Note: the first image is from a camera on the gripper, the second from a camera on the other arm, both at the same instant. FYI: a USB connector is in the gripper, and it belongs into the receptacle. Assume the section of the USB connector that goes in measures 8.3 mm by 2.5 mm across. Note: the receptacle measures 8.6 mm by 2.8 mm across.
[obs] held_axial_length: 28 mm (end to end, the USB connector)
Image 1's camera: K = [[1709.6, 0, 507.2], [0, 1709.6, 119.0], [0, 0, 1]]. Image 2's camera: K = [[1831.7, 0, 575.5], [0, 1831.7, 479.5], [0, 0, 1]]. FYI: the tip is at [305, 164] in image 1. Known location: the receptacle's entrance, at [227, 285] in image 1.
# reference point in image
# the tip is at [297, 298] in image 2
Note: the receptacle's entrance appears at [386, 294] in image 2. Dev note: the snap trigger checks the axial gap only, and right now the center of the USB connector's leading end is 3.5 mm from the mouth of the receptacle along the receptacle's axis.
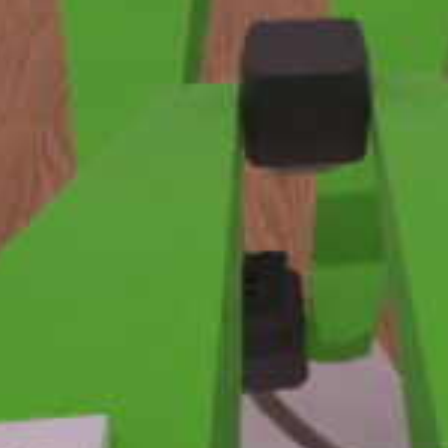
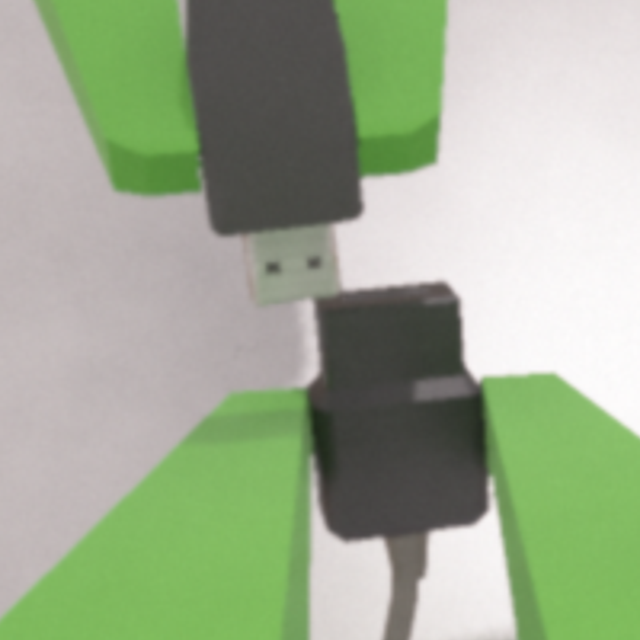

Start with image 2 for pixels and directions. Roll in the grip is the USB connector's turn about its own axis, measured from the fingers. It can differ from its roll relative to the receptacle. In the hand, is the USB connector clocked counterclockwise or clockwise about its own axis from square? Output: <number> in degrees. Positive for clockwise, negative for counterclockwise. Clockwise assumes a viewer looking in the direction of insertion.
0.0
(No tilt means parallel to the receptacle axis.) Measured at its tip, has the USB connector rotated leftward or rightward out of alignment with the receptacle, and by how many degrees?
Rightward, 1.6°
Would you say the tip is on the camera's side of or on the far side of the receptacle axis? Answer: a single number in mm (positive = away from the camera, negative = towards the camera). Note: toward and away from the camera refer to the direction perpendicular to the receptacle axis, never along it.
-13.7
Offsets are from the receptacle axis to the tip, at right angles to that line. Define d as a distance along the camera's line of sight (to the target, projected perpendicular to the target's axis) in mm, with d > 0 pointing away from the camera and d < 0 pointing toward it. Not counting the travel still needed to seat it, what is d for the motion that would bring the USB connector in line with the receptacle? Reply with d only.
13.7
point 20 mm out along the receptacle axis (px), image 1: [214, 215]
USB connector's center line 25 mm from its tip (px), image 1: [305, 60]
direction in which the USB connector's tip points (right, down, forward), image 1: [-0.11, 0.45, 0.89]
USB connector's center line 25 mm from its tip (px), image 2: [260, 15]
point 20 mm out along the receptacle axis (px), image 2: [368, 88]
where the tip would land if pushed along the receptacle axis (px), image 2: [300, 336]
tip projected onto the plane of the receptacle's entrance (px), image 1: [306, 177]
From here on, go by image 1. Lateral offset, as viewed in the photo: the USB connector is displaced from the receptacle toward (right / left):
Right
